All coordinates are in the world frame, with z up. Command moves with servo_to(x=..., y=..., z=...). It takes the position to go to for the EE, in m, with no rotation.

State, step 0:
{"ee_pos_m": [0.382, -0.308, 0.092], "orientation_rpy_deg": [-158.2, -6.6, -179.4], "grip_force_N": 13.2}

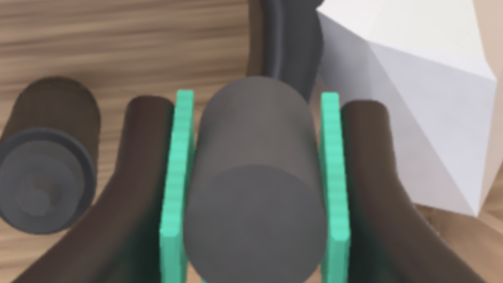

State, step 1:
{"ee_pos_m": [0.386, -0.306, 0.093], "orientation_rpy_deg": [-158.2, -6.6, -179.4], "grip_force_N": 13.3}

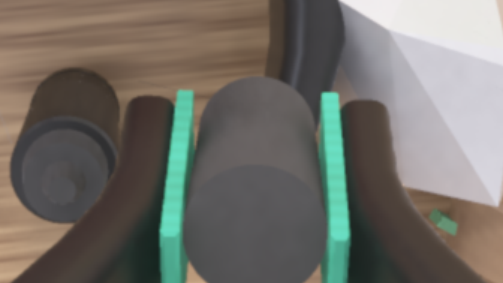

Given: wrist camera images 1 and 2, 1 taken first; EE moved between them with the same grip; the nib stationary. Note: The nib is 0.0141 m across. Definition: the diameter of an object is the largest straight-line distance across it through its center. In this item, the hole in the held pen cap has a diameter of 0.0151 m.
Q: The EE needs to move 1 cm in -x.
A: servo_to(x=0.376, y=-0.306, z=0.093)

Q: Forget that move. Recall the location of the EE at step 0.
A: [0.382, -0.308, 0.092]
